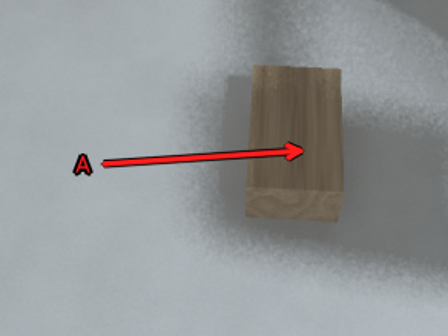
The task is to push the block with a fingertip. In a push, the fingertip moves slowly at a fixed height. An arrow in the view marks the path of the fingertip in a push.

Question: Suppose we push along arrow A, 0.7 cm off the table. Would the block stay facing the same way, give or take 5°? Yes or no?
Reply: No
